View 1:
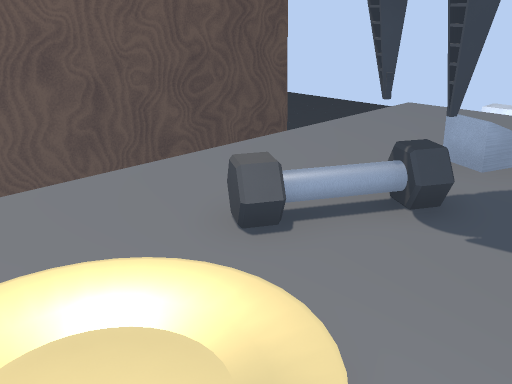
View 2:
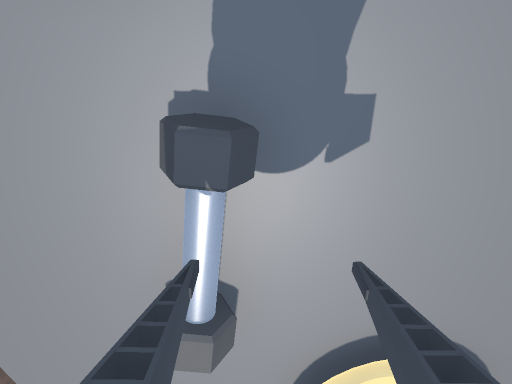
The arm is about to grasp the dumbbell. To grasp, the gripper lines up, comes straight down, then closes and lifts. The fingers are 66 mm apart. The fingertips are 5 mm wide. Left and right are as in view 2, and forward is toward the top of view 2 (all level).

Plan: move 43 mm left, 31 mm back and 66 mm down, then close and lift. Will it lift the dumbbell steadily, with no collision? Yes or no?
Yes

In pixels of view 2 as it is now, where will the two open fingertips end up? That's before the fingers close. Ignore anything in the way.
(153, 245) and (254, 247)

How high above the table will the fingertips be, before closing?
19 mm

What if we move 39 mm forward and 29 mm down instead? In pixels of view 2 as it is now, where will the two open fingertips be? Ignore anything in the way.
(204, 158) and (344, 160)

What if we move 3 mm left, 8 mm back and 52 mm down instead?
(209, 225) and (320, 227)

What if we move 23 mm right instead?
(253, 264) and (405, 266)

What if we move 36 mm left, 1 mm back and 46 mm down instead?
(148, 218) and (265, 219)

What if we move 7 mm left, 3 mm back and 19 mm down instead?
(191, 245) and (326, 247)

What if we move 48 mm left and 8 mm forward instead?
(83, 249) and (240, 251)

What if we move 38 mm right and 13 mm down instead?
(285, 248) and (425, 250)
